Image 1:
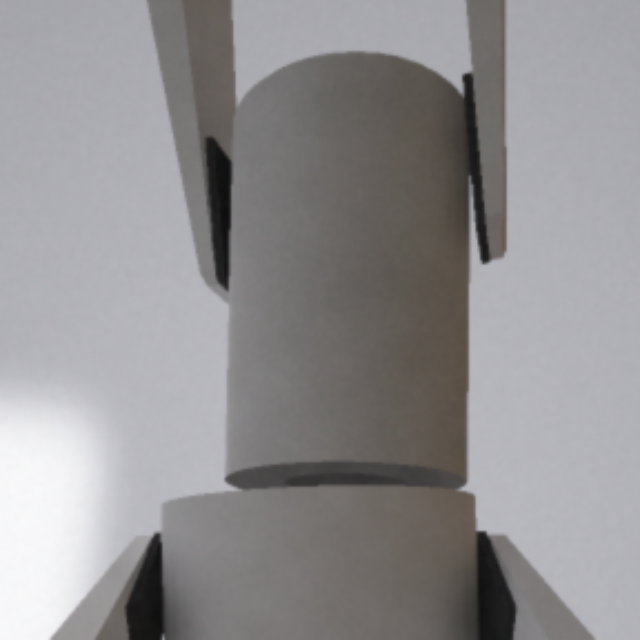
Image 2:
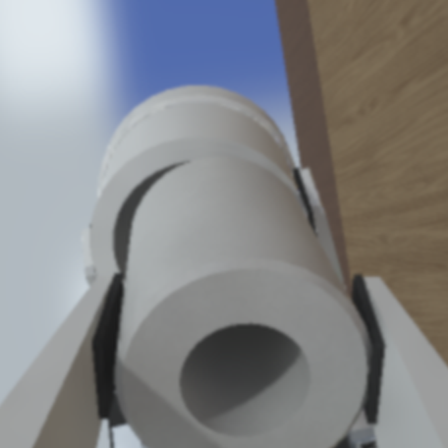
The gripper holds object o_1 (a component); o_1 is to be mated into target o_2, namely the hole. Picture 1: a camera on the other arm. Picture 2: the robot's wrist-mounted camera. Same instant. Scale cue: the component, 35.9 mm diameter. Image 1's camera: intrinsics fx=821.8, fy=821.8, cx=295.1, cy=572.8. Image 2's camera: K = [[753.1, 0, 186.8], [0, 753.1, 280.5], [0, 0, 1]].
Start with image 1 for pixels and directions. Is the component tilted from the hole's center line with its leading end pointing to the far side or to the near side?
near side
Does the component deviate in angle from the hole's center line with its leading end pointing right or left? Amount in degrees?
left, 3°
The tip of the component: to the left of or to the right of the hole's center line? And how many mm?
right, 4.2 mm
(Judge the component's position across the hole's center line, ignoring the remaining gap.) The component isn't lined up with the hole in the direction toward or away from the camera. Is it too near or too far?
Too far
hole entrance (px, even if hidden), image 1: x=317, y=503
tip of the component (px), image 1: x=344, y=483
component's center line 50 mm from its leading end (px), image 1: x=350, y=157
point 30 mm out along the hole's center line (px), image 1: x=312, y=302
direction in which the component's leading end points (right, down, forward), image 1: [-0.02, 1.00, -0.05]
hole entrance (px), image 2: x=199, y=244
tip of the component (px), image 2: x=218, y=242
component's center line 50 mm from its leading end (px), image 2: x=241, y=364
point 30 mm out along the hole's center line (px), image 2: x=201, y=313
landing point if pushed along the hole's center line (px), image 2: x=218, y=236
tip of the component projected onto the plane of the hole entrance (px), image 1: x=345, y=503
